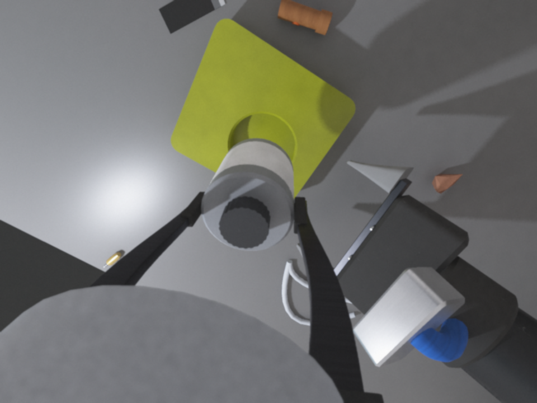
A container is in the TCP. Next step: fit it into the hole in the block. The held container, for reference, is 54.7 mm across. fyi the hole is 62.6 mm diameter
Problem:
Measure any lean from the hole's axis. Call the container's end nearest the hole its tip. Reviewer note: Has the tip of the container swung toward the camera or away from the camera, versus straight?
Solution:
The tip has swung 3° toward the camera.
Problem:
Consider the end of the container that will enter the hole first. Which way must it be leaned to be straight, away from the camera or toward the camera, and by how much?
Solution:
Away from the camera, 3°
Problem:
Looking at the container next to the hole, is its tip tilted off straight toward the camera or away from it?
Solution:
Its tip is tilted off toward the camera.
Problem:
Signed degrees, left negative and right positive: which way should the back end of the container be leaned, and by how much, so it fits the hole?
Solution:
-2°
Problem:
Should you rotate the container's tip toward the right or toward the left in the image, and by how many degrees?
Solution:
Toward the right, 2°
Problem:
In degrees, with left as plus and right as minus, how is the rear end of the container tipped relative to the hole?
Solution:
-2°
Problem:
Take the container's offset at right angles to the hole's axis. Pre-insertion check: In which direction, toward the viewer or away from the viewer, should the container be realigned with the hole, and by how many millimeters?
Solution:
Toward the viewer, 2.3 mm
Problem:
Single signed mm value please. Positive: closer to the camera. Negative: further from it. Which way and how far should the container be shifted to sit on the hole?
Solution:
2.3
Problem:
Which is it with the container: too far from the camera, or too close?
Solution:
Too far from the camera, 2.3 mm.
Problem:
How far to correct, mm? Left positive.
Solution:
3.5 mm
